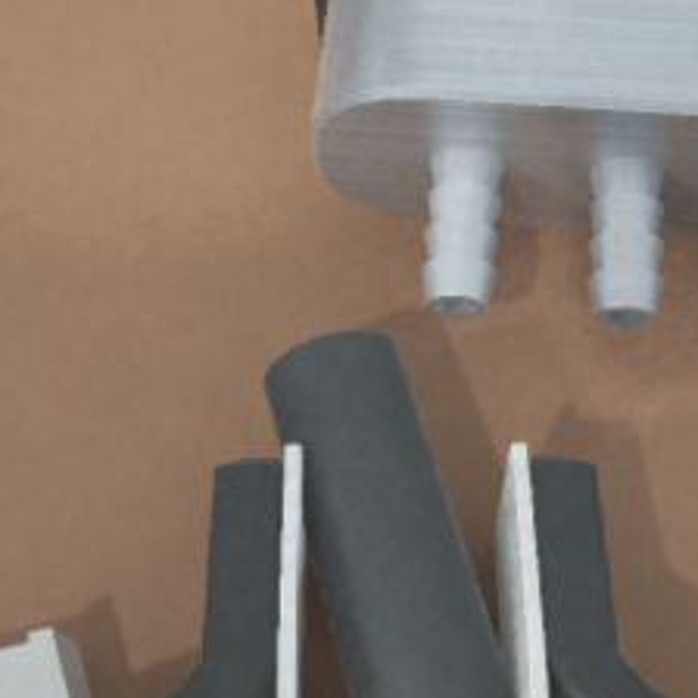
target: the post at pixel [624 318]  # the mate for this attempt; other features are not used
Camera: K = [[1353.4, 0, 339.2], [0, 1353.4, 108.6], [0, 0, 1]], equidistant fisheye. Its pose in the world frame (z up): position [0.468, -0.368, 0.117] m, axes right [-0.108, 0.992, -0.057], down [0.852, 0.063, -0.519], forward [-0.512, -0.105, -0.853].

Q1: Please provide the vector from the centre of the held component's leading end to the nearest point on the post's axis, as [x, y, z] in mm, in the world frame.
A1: [0.0, 24.0, 3.4]
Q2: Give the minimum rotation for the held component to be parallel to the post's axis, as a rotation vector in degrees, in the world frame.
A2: [0, 6, -22]
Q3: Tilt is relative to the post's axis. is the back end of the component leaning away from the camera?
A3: no
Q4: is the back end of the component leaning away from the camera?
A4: no
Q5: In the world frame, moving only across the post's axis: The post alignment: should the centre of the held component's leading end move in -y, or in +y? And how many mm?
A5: +y, 24.0 mm
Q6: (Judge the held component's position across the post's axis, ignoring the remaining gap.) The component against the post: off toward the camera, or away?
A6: away
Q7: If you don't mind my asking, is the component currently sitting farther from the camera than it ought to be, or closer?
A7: farther
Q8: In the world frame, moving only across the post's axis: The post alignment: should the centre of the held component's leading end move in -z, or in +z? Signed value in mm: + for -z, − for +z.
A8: -3.4
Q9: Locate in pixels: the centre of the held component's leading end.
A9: [329, 365]
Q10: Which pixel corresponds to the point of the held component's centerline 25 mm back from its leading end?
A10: [415, 643]
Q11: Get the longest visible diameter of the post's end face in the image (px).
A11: 60 px
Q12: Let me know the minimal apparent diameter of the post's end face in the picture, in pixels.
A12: 23 px
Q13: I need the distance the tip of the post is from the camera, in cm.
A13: 11.2 cm
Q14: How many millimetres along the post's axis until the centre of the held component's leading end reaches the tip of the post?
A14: 4.6 mm
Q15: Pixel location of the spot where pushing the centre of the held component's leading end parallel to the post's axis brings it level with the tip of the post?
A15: [336, 314]
